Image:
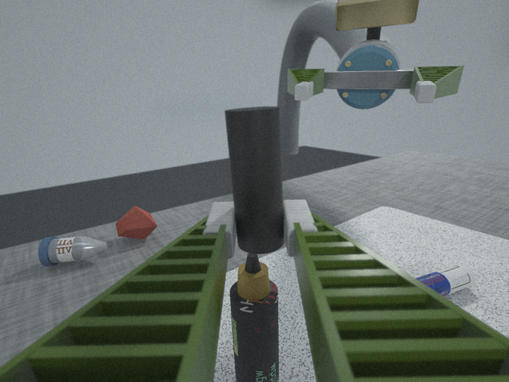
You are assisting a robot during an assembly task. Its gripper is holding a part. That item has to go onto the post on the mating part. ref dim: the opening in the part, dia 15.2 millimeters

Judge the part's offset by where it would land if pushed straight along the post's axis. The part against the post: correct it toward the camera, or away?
away

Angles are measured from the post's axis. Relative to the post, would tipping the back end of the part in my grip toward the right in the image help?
Yes

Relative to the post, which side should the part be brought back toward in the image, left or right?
Left

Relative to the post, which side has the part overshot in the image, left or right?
Right
